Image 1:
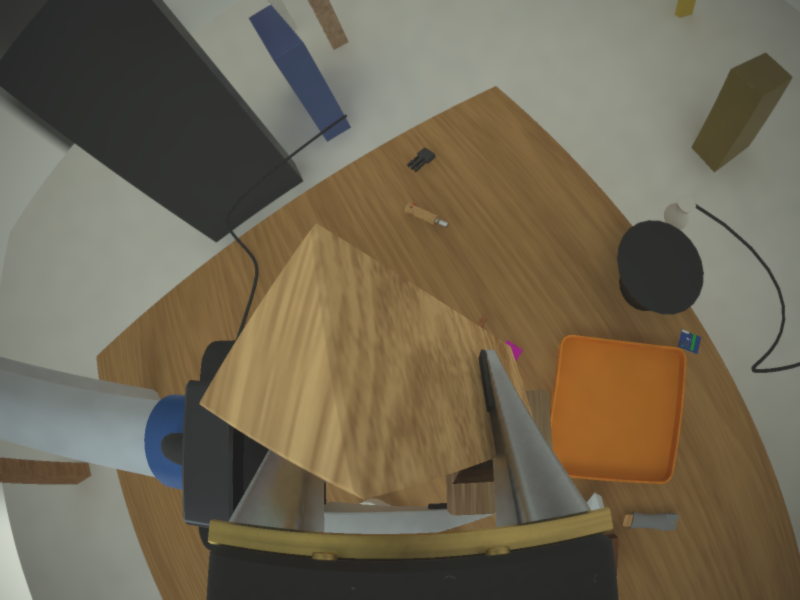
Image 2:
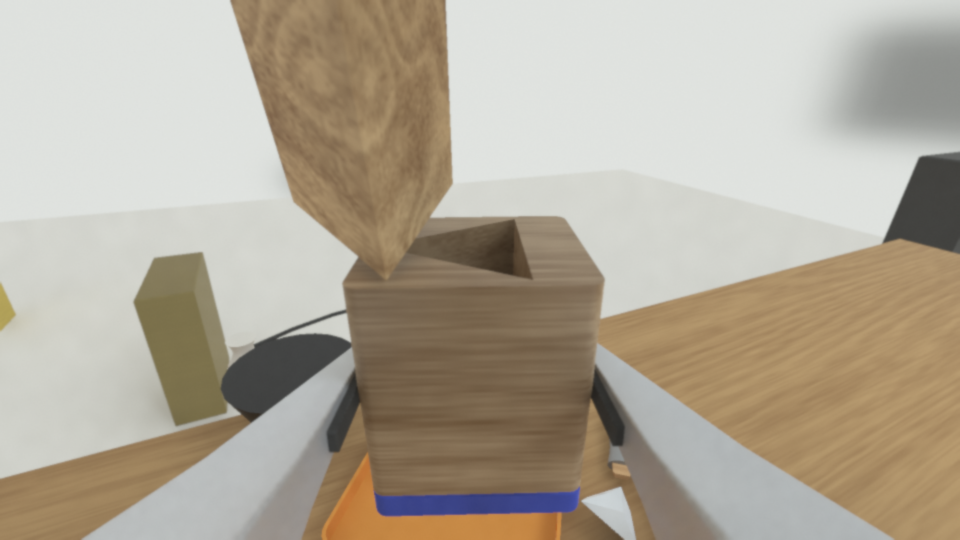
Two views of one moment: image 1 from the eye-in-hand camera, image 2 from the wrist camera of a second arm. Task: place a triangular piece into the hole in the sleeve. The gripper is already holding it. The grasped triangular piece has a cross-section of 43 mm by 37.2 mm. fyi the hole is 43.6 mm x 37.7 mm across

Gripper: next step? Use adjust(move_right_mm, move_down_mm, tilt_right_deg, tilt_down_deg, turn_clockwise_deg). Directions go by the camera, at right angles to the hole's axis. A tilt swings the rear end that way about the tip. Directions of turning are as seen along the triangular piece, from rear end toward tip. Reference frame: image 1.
adjust(-1.0, 23.9, 16, -1, -17)
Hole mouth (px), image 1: (499, 454)
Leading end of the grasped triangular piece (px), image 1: (499, 401)
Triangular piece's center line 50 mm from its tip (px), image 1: (456, 397)
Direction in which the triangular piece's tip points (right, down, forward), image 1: [0.51, 0.28, 0.81]
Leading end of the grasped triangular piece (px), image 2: (379, 219)
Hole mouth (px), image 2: (473, 244)
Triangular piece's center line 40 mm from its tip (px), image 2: (349, 47)
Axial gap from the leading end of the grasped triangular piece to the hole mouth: 7 mm
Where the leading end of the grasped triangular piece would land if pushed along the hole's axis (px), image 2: (381, 243)
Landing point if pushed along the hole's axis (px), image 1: (499, 402)
